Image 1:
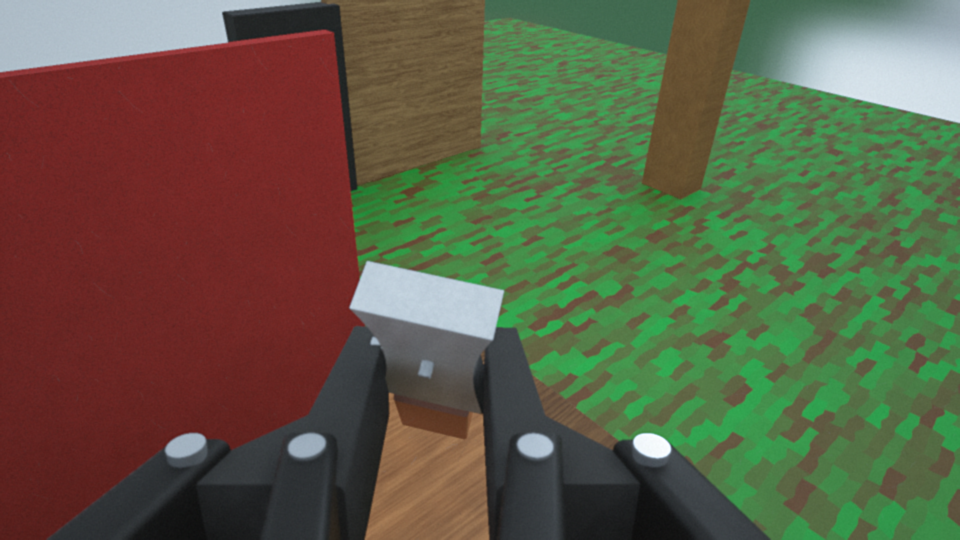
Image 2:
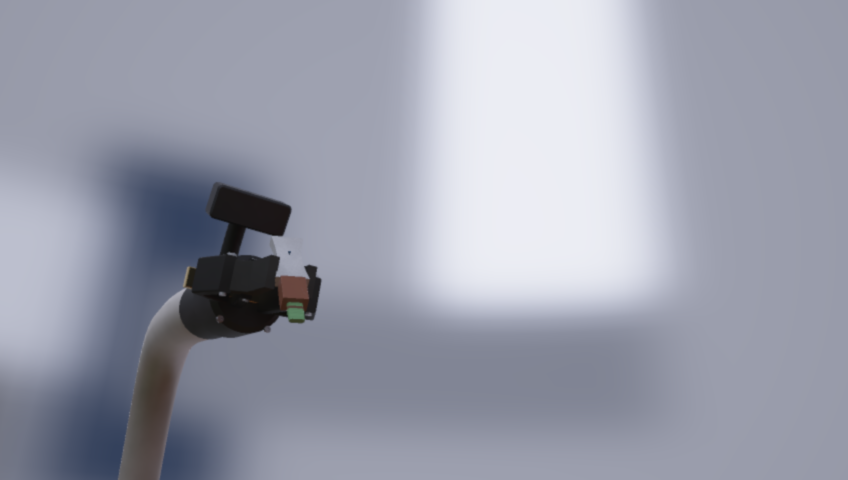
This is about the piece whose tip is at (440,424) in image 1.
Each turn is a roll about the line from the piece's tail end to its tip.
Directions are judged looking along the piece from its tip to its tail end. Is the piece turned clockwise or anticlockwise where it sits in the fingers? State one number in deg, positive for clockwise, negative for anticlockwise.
-13
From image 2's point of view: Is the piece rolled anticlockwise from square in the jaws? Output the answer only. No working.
yes
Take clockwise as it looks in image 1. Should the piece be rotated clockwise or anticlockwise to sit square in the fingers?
anticlockwise
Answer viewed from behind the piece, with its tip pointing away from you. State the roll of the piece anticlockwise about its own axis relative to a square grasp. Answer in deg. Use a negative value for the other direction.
-13
